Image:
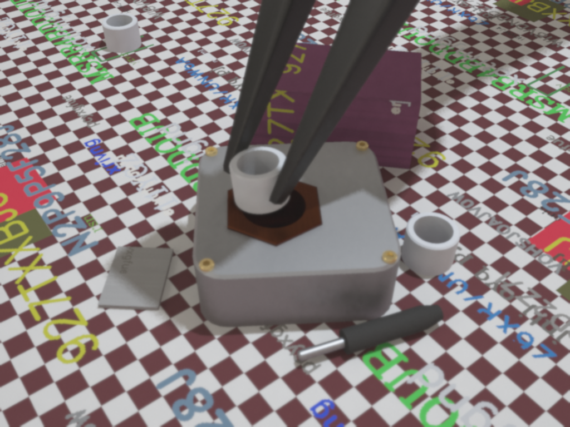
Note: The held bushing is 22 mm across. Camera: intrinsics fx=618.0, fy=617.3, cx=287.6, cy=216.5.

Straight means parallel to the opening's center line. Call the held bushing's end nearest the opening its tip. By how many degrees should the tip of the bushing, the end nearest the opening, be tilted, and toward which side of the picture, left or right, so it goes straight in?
4° to the left
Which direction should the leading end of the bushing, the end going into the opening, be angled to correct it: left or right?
left
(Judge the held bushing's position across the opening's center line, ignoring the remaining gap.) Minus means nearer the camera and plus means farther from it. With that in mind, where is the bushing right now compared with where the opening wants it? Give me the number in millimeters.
+4.4 mm
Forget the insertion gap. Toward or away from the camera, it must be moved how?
Toward the camera
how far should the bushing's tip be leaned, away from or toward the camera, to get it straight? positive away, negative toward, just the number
+4°
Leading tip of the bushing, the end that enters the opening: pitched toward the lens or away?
Toward the lens
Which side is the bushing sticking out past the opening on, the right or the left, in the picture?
left
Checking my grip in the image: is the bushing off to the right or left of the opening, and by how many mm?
Left, 4.3 mm
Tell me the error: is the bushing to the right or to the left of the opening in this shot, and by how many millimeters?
To the left, 4.3 millimeters
